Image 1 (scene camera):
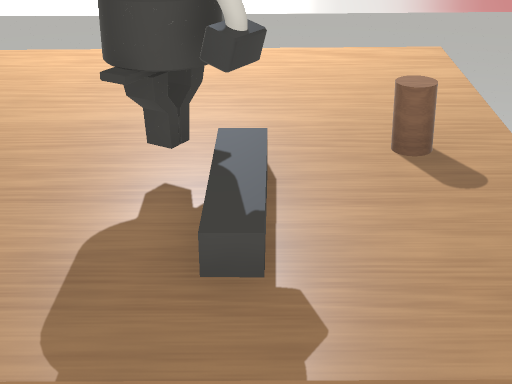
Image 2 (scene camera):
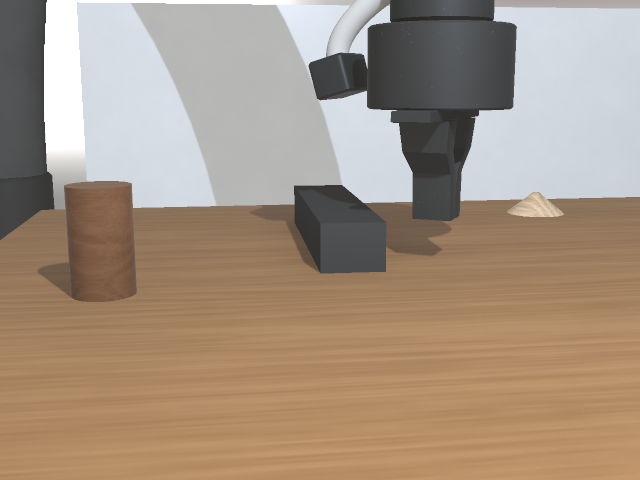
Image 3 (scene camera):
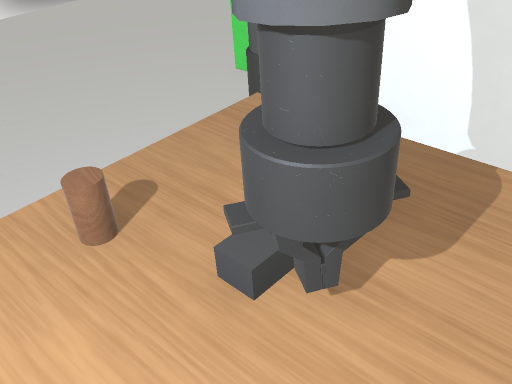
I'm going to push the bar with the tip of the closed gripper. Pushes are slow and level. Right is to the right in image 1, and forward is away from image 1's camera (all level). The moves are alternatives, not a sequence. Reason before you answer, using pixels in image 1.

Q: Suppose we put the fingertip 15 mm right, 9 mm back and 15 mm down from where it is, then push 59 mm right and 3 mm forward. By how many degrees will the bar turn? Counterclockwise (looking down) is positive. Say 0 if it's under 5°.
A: Center of mass: (238, 192)
Path: (188, 165) to (270, 163)
Looking along the push, its line passes 55 mm left of the center of mass.
Pushing on the left turns it clockwise.
Answer: -29

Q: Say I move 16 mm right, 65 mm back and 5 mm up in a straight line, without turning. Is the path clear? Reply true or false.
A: Path of the gripper's tip: (168, 141) to (183, 169)
Height above the table: 26 mm to 31 mm
Nothing is in the way.
Answer: true

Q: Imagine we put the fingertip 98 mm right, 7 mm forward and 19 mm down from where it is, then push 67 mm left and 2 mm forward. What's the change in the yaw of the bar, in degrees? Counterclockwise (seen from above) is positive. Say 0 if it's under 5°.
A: Center of mass: (238, 192)
Path: (303, 160) to (212, 160)
Looking along the push, its line passes 71 mm right of the center of mass.
Pushing on the right turns it counterclockwise.
Answer: 29
